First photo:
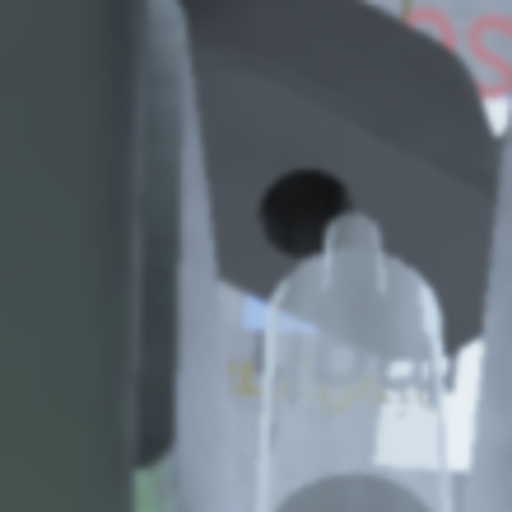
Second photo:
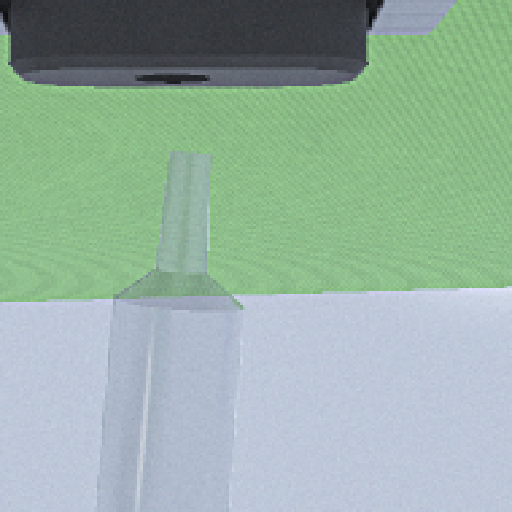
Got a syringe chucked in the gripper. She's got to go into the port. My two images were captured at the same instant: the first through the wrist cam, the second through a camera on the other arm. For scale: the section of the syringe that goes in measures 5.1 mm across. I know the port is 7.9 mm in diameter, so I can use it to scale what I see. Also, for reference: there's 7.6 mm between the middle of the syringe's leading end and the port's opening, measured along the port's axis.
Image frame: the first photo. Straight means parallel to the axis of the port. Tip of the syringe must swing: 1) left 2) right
1
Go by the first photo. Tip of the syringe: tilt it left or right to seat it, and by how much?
Left by 6°
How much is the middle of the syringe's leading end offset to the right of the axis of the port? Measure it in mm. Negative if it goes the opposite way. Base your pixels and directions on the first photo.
+3
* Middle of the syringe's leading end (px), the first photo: (353, 237)
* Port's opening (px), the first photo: (306, 214)
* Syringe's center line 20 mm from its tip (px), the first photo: (353, 366)
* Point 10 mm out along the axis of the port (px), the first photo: (318, 270)
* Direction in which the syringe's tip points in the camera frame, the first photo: [-0.02, -0.63, 0.77]
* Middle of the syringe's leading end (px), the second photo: (190, 152)
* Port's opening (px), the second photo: (172, 78)
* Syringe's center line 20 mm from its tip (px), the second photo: (174, 359)
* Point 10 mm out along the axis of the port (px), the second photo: (172, 177)
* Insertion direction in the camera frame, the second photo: [0.00, -0.98, 0.19]
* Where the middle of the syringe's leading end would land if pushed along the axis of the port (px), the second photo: (190, 75)
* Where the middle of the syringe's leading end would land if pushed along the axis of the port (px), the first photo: (343, 195)
